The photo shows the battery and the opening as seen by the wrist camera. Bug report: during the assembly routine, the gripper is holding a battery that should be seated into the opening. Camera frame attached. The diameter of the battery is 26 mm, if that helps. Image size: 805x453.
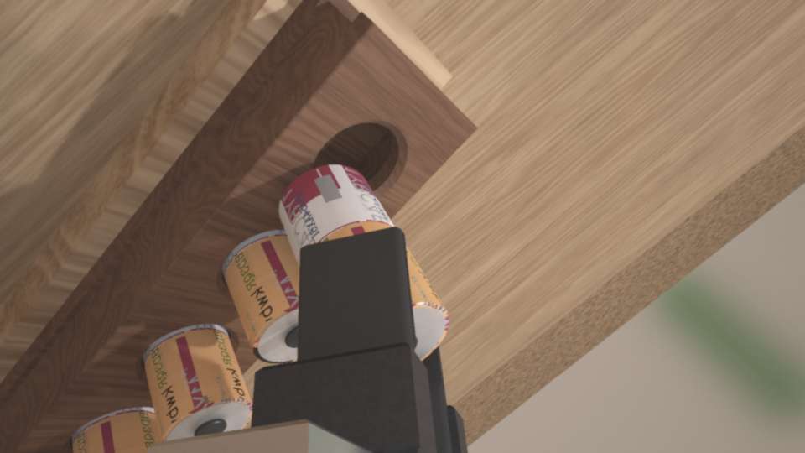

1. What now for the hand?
Tilt the battery's tail end 3° to the right and 4° away from the viewer, pivoting on its tip. Move the battery 13.6 mm to the right. Then slide it straight in.
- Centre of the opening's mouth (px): x=359, y=168
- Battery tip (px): x=324, y=202
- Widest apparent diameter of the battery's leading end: 93 px
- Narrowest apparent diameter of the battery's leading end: 68 px
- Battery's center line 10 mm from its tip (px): x=336, y=225
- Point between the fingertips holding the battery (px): x=372, y=271
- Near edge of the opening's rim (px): x=340, y=136
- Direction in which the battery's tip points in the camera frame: [-0.41, -0.64, 0.65]
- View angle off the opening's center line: 46°
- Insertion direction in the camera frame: [-0.48, -0.65, 0.59]
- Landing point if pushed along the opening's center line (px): x=319, y=194
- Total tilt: 5°
